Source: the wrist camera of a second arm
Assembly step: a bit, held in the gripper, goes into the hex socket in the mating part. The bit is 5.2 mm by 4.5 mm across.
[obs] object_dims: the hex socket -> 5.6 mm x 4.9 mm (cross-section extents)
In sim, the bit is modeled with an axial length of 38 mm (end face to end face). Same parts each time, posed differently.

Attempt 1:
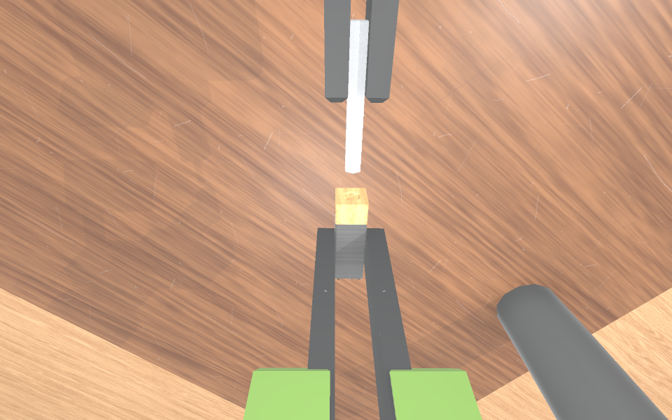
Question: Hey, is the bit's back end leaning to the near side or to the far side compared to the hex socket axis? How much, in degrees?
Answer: 0.0 deg
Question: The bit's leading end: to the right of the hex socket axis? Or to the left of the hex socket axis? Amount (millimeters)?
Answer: 0.0 mm
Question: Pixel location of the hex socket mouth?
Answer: (351, 195)
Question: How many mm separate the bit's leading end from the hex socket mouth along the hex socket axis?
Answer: 8.8 mm

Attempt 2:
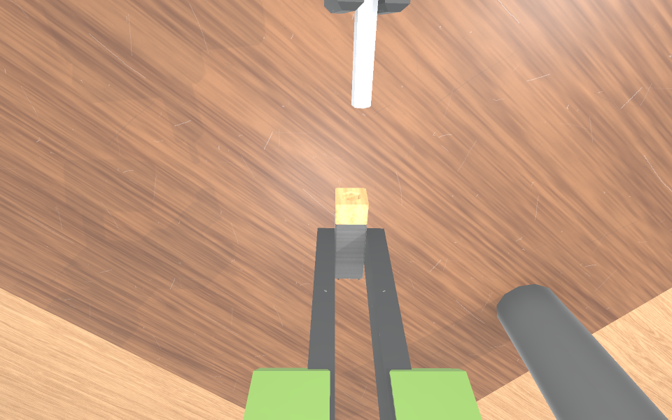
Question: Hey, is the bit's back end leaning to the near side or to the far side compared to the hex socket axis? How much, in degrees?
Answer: 0.0 deg
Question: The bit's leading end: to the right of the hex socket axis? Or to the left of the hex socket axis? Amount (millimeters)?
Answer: 1.5 mm right
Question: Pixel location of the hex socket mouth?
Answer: (351, 195)
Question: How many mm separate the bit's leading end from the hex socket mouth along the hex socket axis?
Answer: 28.0 mm

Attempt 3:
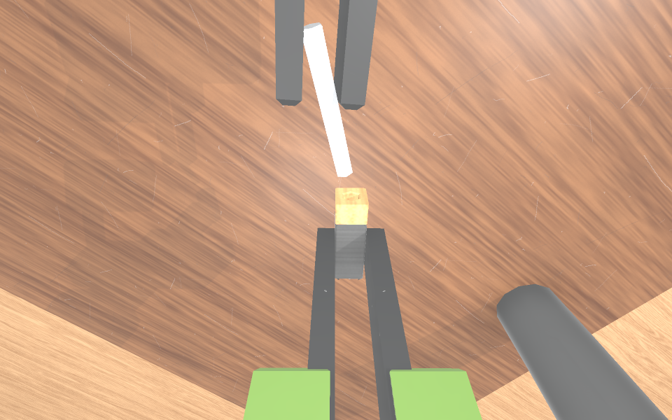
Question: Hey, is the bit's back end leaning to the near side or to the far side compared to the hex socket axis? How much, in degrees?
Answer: 13.1 deg to the near side
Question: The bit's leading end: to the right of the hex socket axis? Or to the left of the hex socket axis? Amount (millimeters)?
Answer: 2.3 mm left
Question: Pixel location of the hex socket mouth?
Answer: (351, 195)
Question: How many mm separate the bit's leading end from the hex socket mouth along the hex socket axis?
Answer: 9.1 mm

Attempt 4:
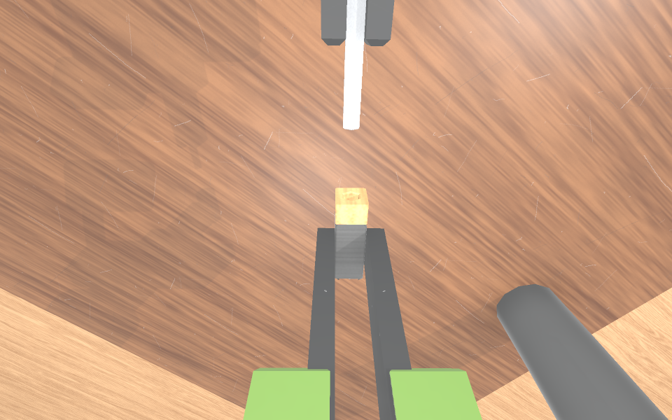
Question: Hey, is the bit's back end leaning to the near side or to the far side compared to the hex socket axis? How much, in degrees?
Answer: 0.1 deg to the near side
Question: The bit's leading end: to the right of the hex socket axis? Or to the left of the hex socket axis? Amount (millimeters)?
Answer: 0.9 mm left
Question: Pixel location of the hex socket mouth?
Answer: (351, 195)
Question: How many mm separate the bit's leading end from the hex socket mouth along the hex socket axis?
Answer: 21.3 mm

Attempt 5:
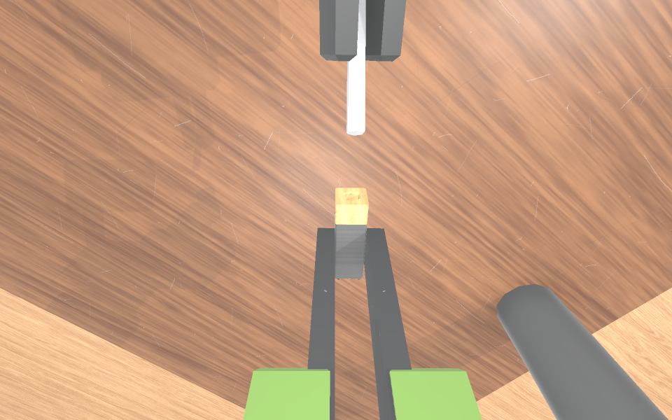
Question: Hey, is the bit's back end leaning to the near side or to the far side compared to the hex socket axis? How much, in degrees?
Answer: 32.8 deg to the far side
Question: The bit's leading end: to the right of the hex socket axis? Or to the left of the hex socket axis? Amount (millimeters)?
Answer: 0.5 mm right
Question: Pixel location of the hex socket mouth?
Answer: (351, 195)
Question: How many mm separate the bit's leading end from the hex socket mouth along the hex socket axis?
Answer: 21.5 mm

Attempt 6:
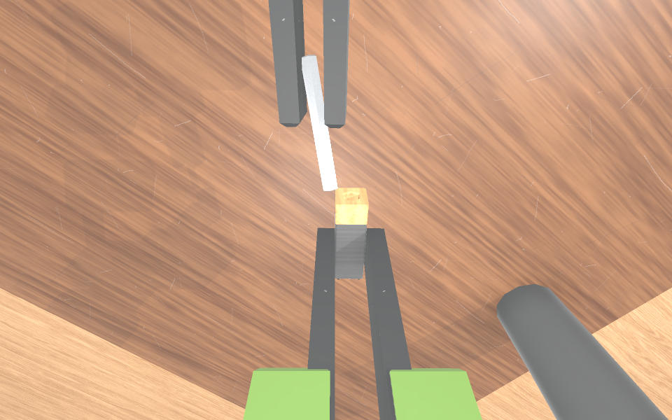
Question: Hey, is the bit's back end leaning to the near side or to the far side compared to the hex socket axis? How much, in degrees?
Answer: 15.7 deg to the far side
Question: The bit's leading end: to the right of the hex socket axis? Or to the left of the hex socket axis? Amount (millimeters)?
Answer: 6.6 mm left
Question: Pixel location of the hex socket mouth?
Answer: (351, 195)
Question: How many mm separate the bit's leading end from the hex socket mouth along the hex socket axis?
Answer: 2.2 mm

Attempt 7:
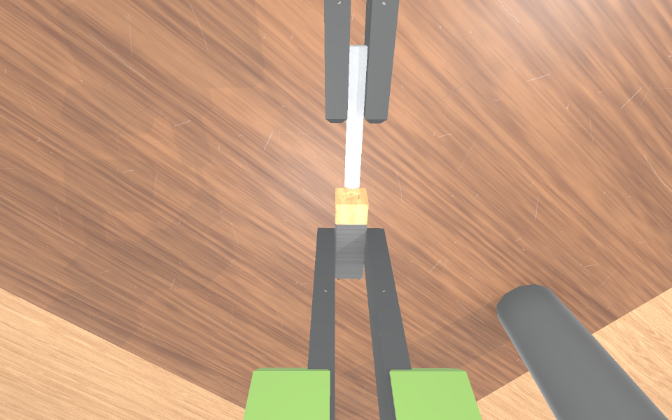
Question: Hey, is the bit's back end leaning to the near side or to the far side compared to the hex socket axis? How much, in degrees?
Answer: 0.1 deg to the near side
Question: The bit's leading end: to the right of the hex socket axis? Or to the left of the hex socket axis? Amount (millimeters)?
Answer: 0.0 mm
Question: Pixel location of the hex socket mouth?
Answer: (351, 195)
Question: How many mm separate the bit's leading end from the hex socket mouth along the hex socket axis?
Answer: 3.6 mm

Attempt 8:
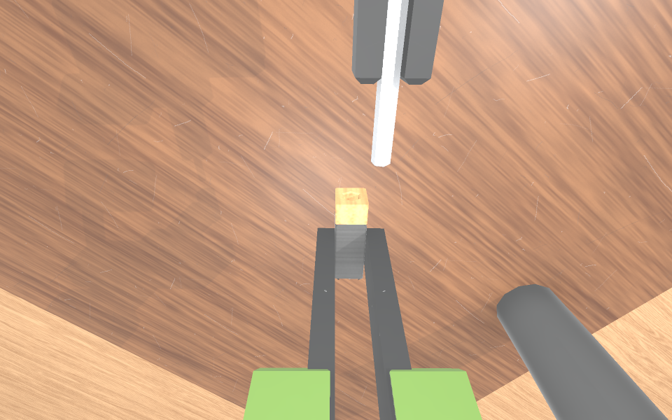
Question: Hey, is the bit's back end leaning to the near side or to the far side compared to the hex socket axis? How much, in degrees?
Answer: 0.0 deg
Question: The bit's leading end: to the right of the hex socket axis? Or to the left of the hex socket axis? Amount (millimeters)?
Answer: 7.9 mm right
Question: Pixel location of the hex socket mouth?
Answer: (351, 195)
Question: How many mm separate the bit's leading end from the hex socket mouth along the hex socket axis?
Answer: 14.3 mm
